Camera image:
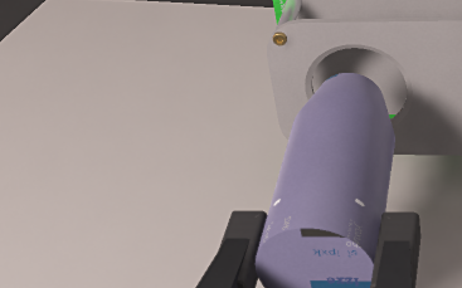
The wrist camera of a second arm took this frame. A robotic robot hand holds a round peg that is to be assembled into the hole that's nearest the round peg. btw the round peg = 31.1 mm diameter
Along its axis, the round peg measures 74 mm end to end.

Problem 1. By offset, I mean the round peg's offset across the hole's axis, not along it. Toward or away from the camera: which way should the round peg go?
Away from the camera

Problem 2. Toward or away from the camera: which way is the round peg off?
Toward the camera

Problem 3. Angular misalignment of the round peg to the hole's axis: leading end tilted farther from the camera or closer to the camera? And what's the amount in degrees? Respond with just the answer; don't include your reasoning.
closer, 1 degree

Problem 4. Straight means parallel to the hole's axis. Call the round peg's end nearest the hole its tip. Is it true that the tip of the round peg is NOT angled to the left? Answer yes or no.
no

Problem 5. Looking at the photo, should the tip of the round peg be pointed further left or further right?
It should be pointed further right.

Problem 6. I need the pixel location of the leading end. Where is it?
[350, 99]

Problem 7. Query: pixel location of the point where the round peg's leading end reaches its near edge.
[357, 73]

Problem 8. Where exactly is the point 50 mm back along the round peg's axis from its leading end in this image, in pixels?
[328, 208]

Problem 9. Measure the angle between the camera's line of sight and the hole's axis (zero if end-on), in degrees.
35 degrees

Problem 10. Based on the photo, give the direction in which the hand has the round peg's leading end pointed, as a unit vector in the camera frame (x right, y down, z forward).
[0.13, -0.59, 0.79]

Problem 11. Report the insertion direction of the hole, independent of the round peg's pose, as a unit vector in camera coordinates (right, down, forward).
[0.16, -0.56, 0.81]

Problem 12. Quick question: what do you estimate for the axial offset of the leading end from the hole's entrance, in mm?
11.8 mm

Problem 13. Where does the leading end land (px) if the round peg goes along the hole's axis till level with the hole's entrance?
[356, 79]

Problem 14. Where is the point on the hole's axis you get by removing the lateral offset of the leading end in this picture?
[352, 111]
